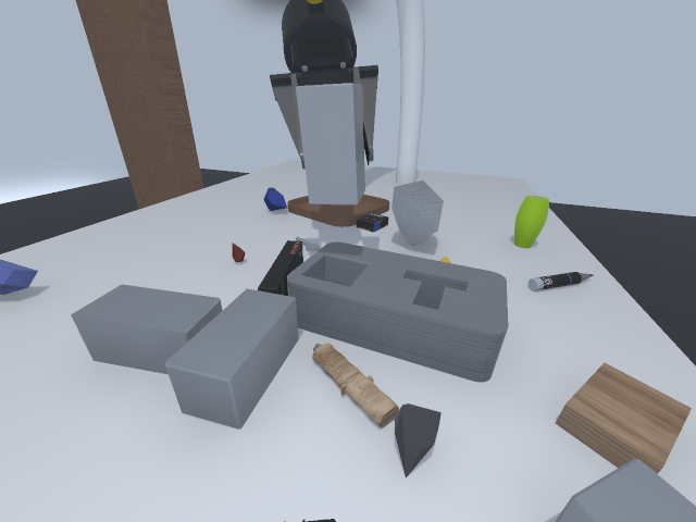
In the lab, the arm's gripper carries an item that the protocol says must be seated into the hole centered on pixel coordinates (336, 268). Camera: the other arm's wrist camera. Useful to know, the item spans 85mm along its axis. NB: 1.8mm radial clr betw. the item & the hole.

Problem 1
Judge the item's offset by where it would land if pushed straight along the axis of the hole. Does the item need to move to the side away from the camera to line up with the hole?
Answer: No
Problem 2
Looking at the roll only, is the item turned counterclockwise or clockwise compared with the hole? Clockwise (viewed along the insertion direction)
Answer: counterclockwise
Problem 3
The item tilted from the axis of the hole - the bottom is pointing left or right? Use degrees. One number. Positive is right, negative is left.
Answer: 4
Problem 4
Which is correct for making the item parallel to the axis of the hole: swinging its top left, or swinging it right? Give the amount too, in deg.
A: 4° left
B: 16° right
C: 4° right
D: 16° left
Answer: C
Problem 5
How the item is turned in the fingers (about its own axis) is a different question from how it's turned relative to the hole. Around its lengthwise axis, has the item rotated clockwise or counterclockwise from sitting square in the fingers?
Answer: clockwise
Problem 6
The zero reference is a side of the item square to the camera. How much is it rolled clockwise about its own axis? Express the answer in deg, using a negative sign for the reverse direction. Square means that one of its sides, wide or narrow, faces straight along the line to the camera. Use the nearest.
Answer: 14
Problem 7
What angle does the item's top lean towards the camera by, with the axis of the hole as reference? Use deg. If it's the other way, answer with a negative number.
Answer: 1
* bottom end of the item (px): (338, 198)
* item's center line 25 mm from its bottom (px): (336, 168)
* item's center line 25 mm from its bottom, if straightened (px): (339, 168)
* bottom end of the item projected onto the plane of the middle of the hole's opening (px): (338, 252)
